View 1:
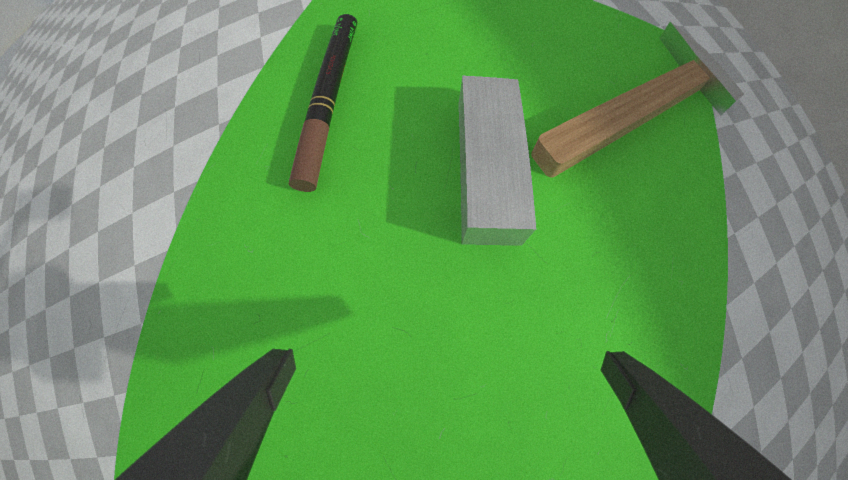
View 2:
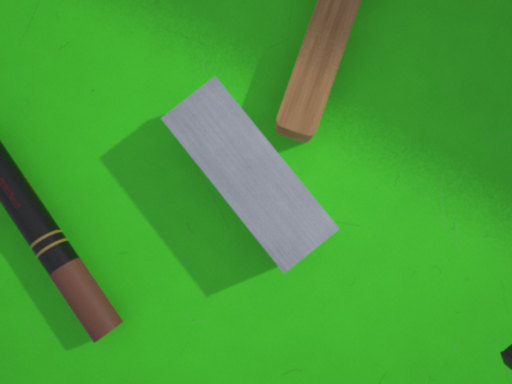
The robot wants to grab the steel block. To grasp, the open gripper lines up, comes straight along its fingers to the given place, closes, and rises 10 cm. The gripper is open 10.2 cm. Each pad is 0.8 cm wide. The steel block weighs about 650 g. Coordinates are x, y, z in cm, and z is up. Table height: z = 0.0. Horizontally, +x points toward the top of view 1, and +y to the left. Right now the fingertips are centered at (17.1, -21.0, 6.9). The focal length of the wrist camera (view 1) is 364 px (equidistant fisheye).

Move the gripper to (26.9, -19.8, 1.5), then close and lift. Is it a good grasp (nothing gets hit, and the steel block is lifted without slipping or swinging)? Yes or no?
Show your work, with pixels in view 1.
Open fingertips: (325, 166) and (514, 170)
Their height above the table: 1.5 cm
Way in: a finger hits the steel block at (524, 181).
Answer: No

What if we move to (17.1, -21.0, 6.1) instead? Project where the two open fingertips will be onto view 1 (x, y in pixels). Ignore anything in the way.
(302, 358) and (592, 360)

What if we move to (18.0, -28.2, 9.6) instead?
(548, 327) and (785, 305)

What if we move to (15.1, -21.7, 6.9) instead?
(315, 418) and (620, 412)

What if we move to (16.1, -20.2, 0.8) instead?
(322, 376) and (531, 380)

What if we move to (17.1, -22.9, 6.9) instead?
(351, 361) and (647, 353)

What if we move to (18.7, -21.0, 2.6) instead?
(329, 320) and (556, 324)
